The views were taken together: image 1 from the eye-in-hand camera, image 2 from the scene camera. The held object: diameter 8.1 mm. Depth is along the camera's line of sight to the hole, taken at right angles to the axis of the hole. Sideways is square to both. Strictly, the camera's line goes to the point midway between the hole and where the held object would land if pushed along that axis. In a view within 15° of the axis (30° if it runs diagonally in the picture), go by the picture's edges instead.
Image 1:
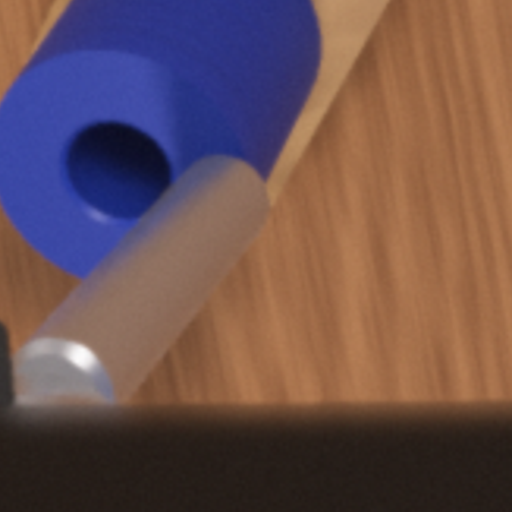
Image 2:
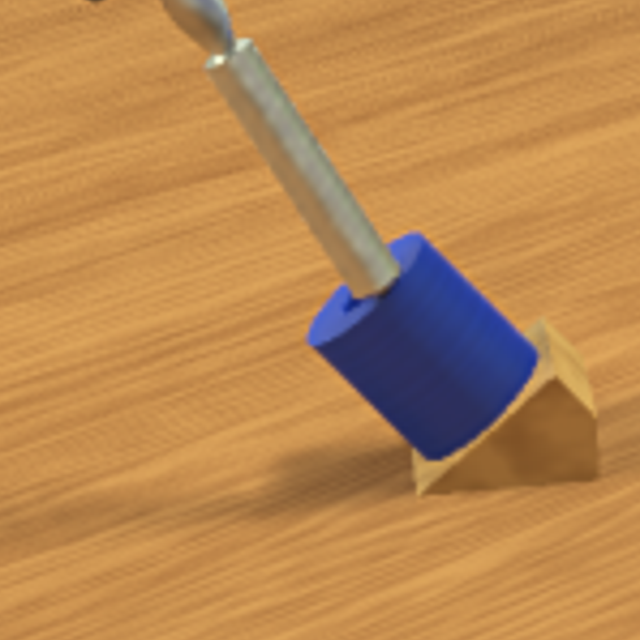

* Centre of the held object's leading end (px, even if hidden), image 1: (225, 198)
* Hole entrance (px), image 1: (117, 174)
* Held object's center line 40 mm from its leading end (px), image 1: (69, 380)
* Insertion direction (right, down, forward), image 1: [0.34, -0.56, 0.76]
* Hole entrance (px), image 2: (365, 288)
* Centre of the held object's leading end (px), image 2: (381, 287)
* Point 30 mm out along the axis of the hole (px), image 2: (227, 151)
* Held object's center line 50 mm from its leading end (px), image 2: (198, 11)
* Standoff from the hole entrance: 0.8 mm
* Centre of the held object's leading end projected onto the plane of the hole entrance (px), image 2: (385, 291)
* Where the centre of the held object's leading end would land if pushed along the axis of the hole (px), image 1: (227, 193)
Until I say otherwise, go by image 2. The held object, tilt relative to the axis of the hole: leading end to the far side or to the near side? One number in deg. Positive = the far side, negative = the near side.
-4
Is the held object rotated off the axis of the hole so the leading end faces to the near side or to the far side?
Near side
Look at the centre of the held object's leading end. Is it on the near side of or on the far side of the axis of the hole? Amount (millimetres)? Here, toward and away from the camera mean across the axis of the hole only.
Near side, 9.6 mm
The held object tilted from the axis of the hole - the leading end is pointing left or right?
Left
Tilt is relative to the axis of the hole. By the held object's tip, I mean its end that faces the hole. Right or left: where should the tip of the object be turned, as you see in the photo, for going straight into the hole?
right
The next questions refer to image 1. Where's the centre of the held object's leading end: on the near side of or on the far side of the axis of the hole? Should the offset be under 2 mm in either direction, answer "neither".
Near side
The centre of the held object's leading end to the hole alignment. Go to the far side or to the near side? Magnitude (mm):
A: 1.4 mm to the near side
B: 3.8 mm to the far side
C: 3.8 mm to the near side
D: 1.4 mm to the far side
B
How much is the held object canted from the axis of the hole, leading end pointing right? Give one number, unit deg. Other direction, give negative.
6
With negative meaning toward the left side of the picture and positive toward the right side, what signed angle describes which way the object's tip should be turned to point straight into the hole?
-6°
